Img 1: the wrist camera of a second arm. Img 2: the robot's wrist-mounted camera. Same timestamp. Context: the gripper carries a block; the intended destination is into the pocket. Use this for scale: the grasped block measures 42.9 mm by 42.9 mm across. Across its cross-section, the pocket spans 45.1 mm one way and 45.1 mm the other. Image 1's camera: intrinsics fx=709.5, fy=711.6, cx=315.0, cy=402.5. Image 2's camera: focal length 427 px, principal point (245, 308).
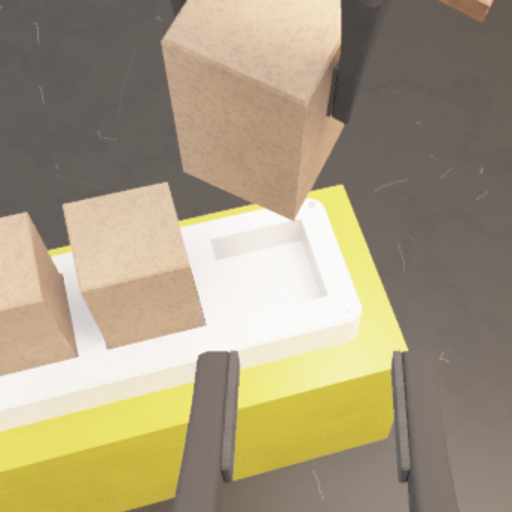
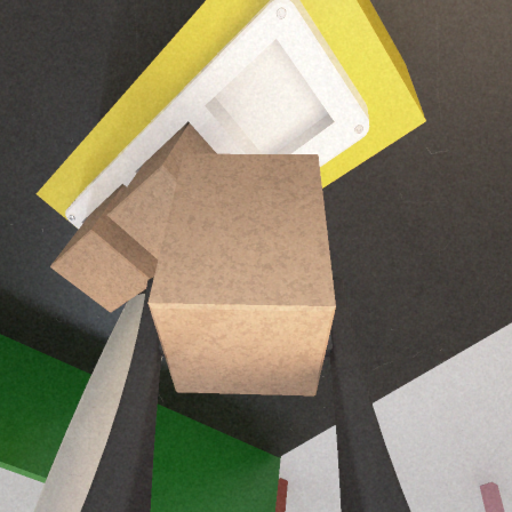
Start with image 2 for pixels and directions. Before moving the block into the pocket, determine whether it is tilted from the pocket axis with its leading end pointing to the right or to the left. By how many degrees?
left, 8°
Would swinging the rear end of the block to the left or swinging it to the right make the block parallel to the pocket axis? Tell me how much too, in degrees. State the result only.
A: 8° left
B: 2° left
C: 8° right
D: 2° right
A
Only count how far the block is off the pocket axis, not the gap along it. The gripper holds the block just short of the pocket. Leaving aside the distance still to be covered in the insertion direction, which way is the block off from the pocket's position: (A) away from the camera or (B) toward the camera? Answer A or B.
A
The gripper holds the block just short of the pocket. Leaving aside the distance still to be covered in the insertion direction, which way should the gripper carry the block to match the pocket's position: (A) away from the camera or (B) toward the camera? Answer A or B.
B
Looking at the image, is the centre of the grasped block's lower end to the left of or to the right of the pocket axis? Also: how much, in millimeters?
right, 4.0 mm
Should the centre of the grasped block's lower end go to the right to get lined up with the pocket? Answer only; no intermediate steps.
no
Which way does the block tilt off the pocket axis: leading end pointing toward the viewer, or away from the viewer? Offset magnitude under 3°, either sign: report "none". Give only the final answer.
toward
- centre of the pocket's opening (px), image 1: (268, 267)
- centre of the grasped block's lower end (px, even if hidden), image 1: (264, 150)
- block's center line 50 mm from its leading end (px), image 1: (267, 48)
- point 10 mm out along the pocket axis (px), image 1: (267, 254)
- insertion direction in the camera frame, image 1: [-0.03, 0.40, 0.92]
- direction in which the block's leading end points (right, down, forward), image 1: [-0.08, 0.25, 0.96]
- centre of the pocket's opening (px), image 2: (269, 113)
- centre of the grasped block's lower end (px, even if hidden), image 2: (251, 206)
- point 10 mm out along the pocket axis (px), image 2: (266, 121)
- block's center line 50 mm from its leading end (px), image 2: (245, 318)
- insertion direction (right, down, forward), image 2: [0.16, -0.69, 0.70]
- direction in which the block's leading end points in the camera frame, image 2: [0.04, -0.78, 0.62]
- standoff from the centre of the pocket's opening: 79.5 mm
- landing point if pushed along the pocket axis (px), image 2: (275, 121)
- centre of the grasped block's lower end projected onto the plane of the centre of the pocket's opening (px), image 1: (271, 275)
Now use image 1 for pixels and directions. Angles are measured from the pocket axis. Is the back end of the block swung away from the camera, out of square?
No
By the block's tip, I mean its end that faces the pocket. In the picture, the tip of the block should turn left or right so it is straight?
right
